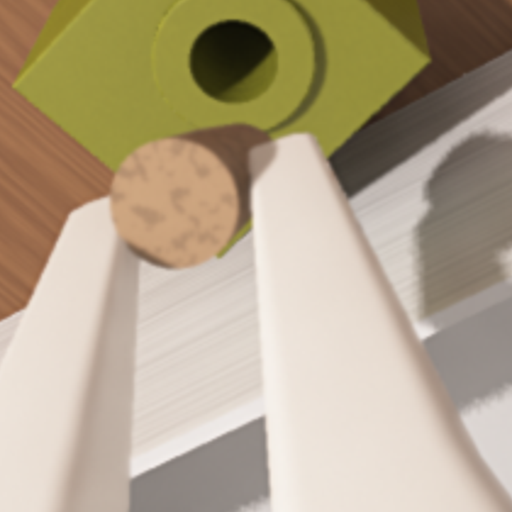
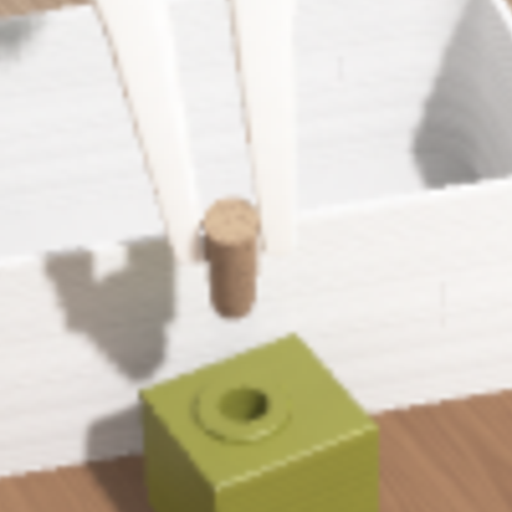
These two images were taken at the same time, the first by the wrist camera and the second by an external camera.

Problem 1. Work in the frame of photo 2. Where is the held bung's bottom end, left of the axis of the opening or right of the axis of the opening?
left
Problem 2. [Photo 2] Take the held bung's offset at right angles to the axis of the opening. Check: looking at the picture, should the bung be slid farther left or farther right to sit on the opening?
Farther right
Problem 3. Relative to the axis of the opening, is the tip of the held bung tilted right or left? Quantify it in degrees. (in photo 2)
1° left
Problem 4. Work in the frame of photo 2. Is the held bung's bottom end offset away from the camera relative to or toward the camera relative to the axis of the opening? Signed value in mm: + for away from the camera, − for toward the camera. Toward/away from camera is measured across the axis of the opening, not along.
2.6
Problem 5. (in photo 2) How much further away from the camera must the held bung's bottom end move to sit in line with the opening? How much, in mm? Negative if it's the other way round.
-2.6
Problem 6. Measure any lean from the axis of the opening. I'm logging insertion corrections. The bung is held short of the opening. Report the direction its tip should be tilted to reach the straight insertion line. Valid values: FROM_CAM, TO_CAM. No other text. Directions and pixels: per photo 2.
TO_CAM
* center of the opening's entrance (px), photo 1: (233, 62)
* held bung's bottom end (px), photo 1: (239, 165)
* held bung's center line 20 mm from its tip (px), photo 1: (204, 185)
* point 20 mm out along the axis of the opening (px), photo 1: (225, 118)
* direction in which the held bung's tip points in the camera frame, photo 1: [0.21, -0.09, 0.97]
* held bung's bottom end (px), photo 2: (232, 301)
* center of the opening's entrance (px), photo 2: (243, 404)
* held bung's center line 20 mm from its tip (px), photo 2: (232, 255)
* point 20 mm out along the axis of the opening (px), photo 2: (240, 340)
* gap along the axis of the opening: 29.7 mm
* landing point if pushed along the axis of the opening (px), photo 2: (238, 397)
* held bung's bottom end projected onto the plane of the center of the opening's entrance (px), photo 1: (248, 75)
